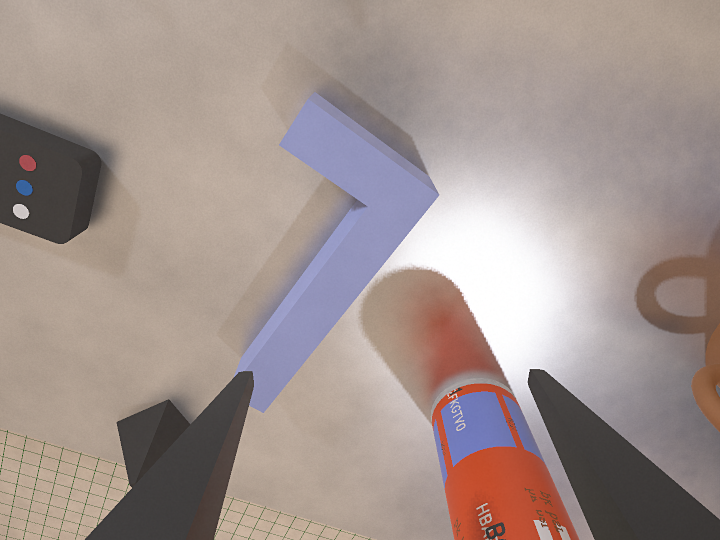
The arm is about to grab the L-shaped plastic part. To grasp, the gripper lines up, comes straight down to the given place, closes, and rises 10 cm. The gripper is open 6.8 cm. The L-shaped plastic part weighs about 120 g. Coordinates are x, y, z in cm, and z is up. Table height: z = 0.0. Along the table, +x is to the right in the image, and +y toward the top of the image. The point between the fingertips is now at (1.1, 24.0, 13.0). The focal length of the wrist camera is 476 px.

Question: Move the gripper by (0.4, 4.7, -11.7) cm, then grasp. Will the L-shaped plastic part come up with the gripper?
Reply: No.

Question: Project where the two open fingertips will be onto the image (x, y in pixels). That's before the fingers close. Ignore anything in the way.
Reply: (307, 115) and (467, 114)

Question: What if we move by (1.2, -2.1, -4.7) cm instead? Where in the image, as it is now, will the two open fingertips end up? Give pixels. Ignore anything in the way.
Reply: (318, 342) and (509, 341)

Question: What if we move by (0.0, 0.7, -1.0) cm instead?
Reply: (258, 333) and (520, 331)

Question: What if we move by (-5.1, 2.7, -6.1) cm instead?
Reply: (132, 200) and (332, 198)

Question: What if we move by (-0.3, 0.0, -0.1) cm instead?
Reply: (242, 375) and (516, 373)

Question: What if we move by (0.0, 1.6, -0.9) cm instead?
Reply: (254, 303) and (526, 301)

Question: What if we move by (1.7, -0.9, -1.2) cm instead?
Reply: (327, 377) and (572, 375)

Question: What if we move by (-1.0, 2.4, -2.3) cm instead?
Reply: (223, 251) and (476, 249)

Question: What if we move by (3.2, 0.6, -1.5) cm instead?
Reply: (382, 323) and (634, 321)
